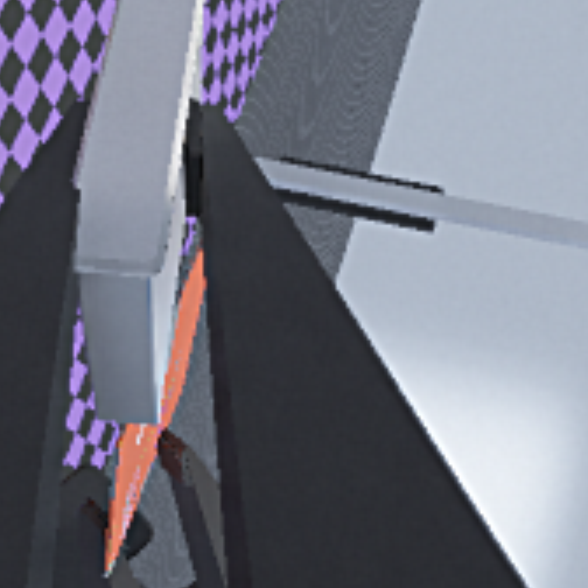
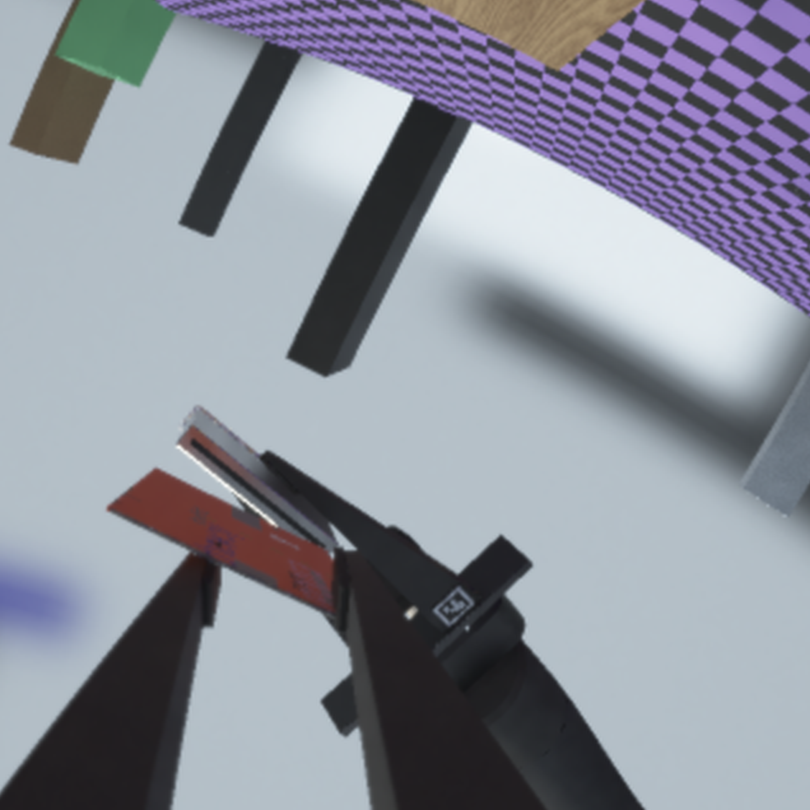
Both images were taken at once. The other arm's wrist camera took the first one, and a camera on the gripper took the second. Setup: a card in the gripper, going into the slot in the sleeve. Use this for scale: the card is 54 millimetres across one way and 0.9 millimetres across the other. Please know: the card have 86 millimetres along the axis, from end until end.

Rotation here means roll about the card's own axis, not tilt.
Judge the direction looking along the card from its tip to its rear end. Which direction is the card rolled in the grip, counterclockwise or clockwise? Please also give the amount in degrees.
counterclockwise, 24 degrees
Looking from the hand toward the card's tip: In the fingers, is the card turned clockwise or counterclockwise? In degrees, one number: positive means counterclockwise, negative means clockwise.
-24
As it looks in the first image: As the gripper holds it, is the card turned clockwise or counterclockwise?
counterclockwise
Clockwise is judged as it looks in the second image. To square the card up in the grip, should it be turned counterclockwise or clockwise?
counterclockwise
